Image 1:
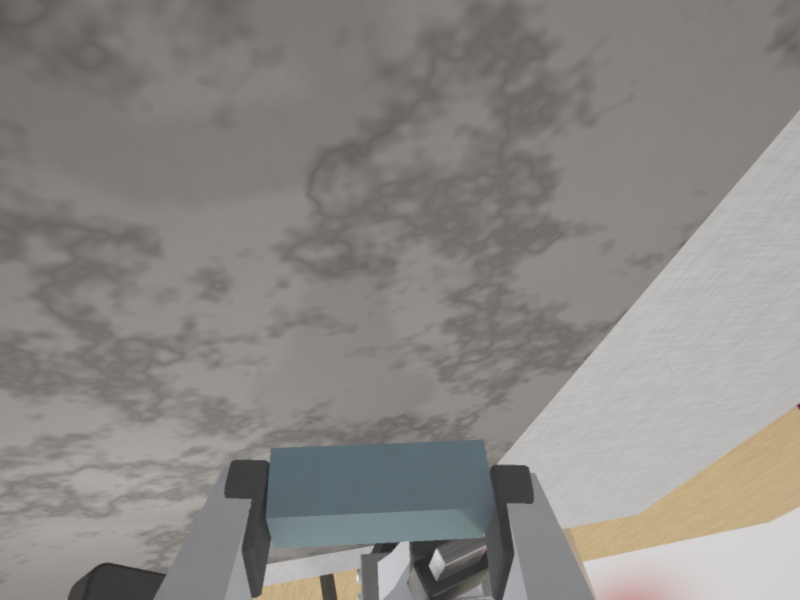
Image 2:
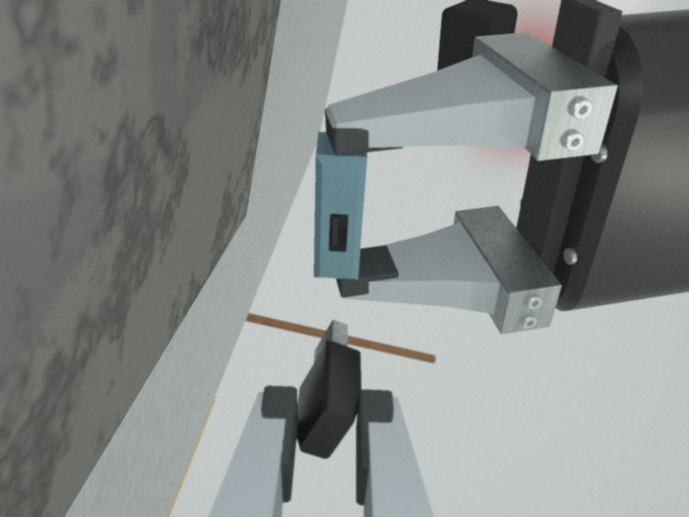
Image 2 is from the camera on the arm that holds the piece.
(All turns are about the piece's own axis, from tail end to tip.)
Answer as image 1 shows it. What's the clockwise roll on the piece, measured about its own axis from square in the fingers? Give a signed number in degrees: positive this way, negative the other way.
-22.2
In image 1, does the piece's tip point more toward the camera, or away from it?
Toward
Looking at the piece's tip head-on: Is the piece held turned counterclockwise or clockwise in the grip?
Counterclockwise
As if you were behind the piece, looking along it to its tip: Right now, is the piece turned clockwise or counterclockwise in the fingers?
Clockwise
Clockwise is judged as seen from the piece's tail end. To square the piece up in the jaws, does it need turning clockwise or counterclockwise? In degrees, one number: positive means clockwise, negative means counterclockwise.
-22.2
